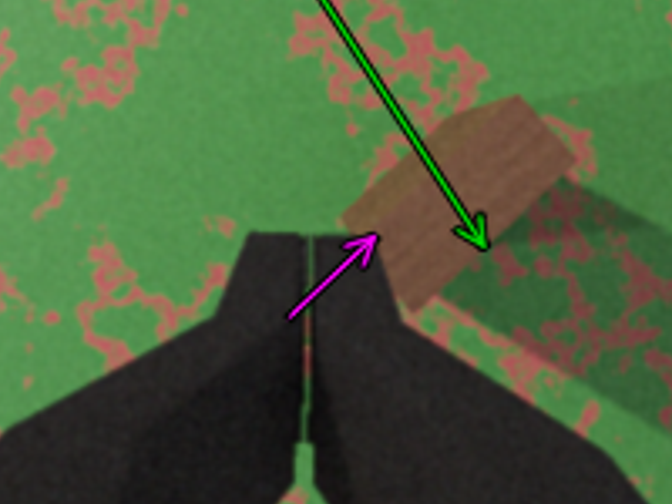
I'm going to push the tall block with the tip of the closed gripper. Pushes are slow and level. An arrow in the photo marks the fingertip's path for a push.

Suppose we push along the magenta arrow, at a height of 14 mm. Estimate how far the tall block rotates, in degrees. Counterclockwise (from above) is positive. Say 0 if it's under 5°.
0
